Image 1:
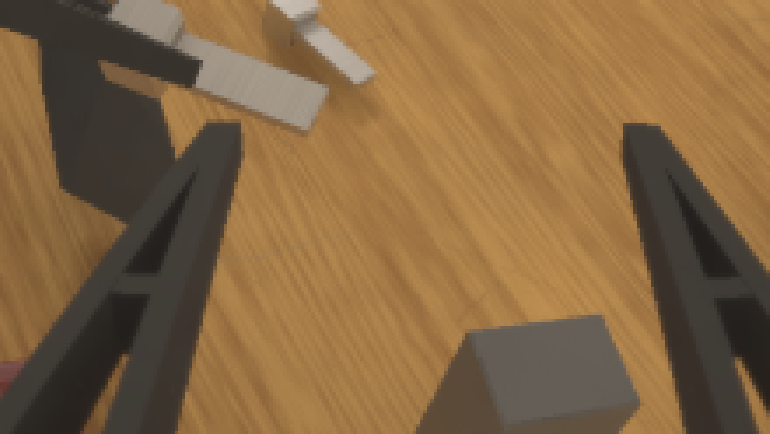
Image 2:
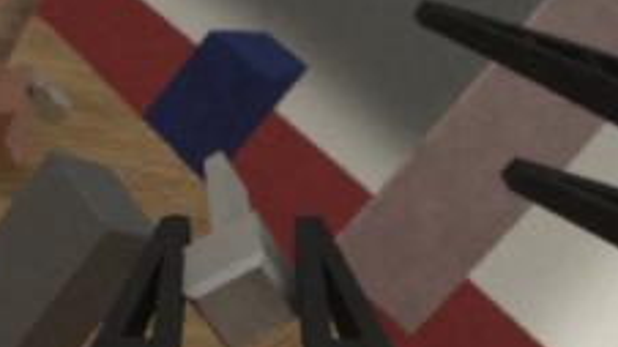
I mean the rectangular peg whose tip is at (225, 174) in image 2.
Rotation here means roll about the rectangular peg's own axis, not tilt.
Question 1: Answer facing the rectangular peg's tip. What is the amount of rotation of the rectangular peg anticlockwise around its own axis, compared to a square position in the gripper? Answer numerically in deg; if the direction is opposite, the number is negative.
-30
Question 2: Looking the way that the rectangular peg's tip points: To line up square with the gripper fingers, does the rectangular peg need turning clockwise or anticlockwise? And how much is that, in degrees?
Clockwise, 30°
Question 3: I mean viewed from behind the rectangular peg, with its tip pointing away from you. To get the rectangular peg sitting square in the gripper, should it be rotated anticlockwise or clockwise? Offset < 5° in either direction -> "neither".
Clockwise
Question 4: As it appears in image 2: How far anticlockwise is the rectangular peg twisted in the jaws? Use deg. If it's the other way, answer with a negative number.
30
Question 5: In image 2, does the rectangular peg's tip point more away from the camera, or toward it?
Away
